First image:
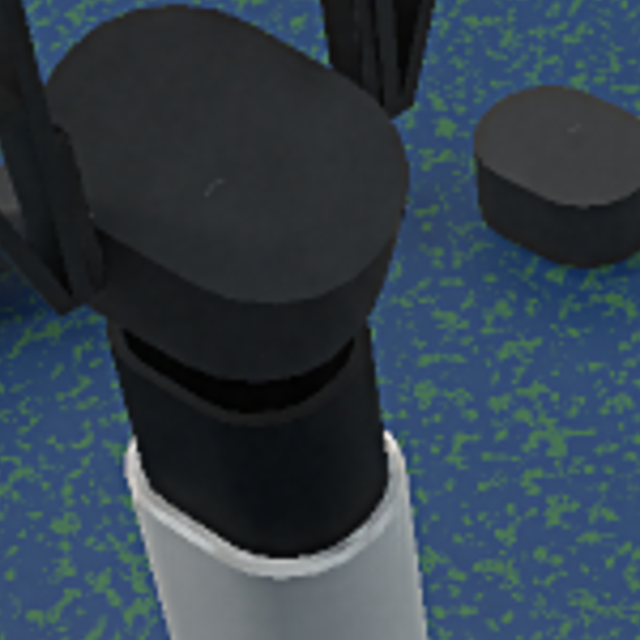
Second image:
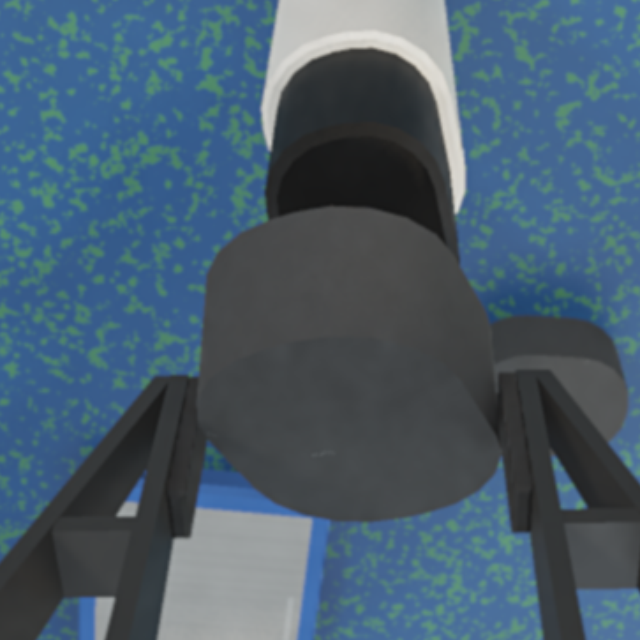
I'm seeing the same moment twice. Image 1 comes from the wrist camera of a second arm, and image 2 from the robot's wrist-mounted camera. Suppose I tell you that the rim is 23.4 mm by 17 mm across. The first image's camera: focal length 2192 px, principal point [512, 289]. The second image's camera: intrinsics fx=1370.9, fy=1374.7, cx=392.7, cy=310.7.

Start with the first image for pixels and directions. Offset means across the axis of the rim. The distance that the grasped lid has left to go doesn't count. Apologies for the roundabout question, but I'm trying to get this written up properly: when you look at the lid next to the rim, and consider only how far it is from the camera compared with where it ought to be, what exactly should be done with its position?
Move it farther from the camera
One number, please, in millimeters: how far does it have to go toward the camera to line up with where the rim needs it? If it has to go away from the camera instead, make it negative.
-1.1 mm
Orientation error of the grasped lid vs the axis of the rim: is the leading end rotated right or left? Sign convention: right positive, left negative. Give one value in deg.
-10
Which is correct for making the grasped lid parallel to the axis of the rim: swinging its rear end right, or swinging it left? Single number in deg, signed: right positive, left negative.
-10
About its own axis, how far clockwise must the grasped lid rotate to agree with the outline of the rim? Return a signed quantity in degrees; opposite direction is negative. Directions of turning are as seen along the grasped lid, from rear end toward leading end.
11
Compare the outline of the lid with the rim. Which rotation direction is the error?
Counterclockwise
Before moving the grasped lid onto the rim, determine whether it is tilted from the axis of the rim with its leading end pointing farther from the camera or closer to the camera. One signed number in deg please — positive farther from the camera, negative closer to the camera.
18
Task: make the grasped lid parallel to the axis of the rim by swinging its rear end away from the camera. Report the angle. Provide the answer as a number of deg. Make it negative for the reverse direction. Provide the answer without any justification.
18
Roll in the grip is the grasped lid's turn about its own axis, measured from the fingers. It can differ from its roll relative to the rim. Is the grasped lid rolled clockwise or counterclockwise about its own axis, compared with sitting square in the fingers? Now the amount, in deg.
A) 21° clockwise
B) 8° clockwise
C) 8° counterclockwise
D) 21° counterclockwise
D
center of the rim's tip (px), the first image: [237, 329]
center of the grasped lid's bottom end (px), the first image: [211, 236]
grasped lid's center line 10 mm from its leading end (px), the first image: [220, 170]
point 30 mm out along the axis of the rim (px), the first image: [182, 53]
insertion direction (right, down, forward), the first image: [0.05, 0.69, 0.72]
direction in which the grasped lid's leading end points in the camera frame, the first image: [-0.19, 0.48, 0.86]
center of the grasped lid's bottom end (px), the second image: [352, 311]
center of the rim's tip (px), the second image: [364, 235]
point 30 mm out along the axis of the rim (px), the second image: [362, 430]
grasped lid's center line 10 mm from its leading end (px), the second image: [352, 407]
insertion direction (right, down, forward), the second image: [-0.01, -0.54, 0.84]
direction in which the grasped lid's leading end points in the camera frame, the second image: [-0.02, -0.80, 0.61]
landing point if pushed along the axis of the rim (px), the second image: [353, 242]
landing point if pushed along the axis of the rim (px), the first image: [233, 339]
